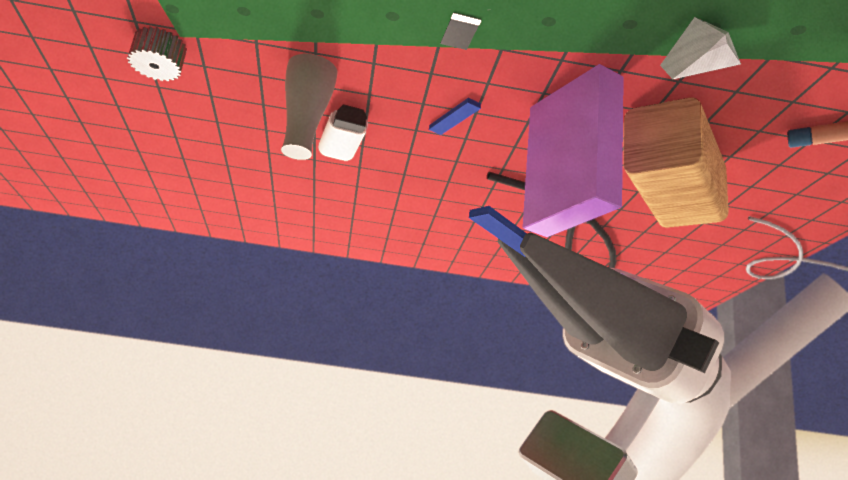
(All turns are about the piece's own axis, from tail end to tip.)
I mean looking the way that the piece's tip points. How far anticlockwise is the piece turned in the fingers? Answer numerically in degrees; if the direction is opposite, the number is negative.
-26
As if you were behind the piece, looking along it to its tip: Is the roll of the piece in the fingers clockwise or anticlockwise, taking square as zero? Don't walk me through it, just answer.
Clockwise
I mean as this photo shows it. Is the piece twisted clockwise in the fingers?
No
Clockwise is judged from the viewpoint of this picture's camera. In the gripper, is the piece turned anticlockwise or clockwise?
Anticlockwise
